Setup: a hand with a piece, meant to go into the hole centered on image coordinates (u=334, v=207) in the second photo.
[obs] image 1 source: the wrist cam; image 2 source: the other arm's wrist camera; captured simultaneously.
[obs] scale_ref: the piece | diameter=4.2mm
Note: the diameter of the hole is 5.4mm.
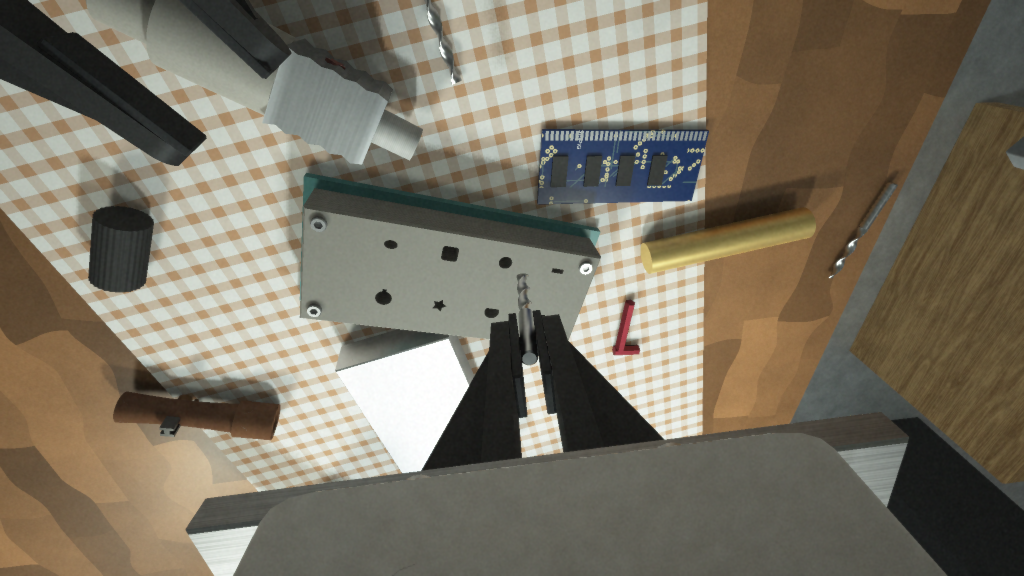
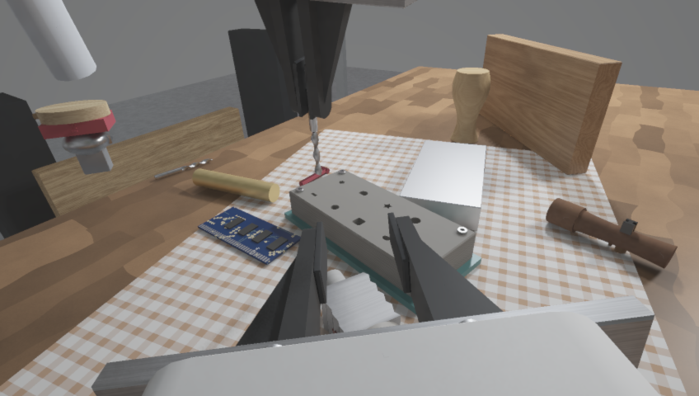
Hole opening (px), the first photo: x=505, y=262
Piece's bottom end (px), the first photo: x=522, y=276
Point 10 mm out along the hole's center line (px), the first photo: x=508, y=275
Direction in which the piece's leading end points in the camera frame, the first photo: [-0.02, -0.39, 0.92]
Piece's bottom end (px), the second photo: x=318, y=173
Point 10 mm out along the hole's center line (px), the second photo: x=334, y=193
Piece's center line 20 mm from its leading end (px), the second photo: x=315, y=144
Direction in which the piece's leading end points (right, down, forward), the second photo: [0.02, 0.74, 0.67]
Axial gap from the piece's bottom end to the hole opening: 27.3 mm
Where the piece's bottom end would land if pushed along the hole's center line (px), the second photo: x=322, y=213
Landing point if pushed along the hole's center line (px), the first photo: x=511, y=240

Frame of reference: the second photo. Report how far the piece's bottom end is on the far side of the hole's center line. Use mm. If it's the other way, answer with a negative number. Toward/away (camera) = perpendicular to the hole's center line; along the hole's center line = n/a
-6.0

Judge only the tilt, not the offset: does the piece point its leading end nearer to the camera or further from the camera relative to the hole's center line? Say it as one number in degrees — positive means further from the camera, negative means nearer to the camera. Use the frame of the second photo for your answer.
12

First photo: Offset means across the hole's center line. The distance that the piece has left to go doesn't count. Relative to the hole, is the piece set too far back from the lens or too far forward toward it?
Too far forward toward the lens, 9.1 mm.
